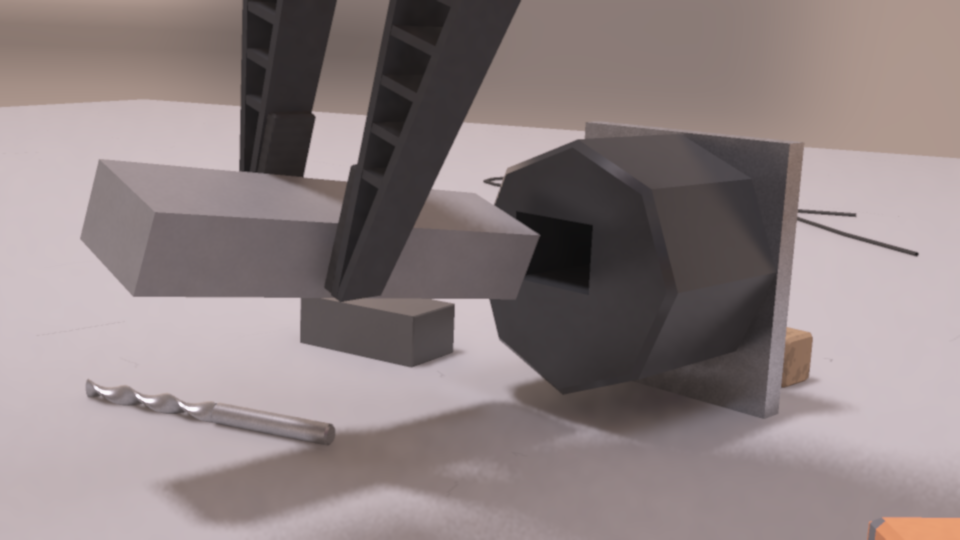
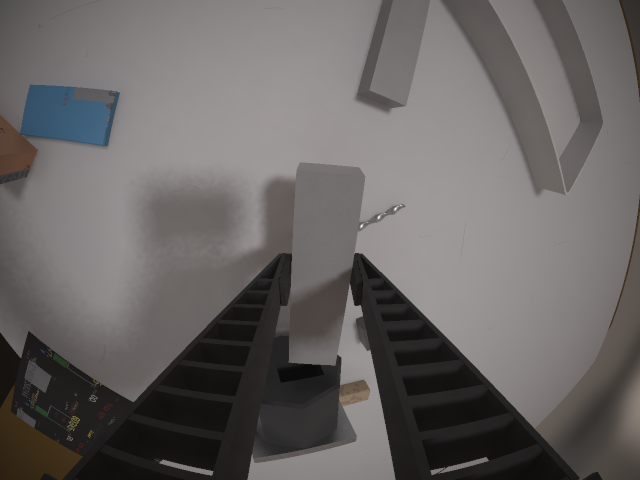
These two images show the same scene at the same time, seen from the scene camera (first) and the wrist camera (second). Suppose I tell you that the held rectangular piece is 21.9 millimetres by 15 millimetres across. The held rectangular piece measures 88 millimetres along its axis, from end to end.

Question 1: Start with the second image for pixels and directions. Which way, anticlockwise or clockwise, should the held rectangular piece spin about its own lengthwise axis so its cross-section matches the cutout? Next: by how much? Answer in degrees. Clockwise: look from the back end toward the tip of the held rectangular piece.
anticlockwise, 17 degrees
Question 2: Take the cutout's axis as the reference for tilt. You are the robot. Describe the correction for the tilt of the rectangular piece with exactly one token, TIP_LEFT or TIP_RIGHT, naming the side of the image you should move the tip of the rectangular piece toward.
TIP_RIGHT
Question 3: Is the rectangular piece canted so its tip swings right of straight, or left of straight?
Left
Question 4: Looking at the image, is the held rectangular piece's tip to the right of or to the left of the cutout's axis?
right
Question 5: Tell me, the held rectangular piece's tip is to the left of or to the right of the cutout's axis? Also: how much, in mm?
right, 7 mm
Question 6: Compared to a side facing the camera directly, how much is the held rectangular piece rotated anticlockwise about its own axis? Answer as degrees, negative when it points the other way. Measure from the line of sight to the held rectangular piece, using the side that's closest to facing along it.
+3
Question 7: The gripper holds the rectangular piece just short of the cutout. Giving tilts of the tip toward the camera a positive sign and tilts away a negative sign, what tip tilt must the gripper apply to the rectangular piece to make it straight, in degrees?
+6°
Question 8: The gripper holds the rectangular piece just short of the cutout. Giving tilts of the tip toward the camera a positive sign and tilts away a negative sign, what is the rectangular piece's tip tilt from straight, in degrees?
-6°
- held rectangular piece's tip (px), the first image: x=495, y=245
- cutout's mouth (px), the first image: x=551, y=252
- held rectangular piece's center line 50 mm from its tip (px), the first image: x=304, y=235
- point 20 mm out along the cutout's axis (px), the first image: x=488, y=261
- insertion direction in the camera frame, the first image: [0.70, -0.11, 0.70]
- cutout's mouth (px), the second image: x=299, y=368
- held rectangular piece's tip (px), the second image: x=312, y=352
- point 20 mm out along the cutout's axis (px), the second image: x=297, y=339
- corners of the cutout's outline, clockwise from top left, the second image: x=275, y=362, x=316, y=355, x=324, y=374, x=280, y=382
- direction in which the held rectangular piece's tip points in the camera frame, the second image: [-0.08, 0.90, 0.43]
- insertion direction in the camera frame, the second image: [0.00, 0.94, 0.33]
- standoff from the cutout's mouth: 11 mm
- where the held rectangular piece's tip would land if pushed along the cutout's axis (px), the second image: x=312, y=368
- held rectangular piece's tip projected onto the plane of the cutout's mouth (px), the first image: x=529, y=240
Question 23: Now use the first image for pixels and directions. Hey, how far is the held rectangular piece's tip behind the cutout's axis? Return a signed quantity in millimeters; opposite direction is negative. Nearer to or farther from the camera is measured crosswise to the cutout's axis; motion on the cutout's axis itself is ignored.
+6
